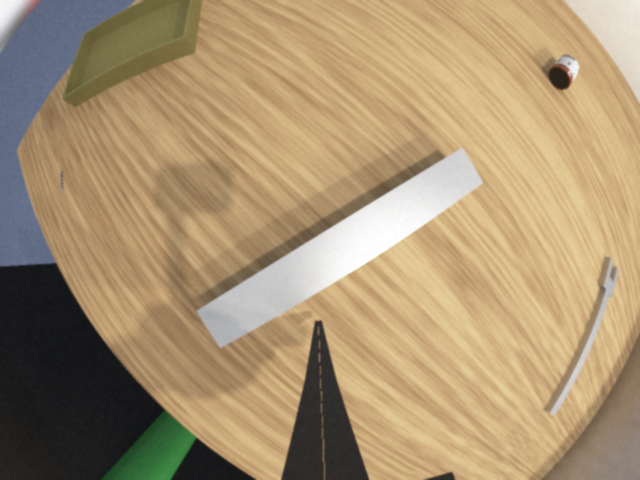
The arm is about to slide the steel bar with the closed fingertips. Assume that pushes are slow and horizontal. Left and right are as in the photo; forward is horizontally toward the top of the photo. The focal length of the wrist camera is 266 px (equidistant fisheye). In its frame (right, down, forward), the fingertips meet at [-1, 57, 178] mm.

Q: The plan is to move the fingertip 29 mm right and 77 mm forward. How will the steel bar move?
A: It slides along with almost no turn.
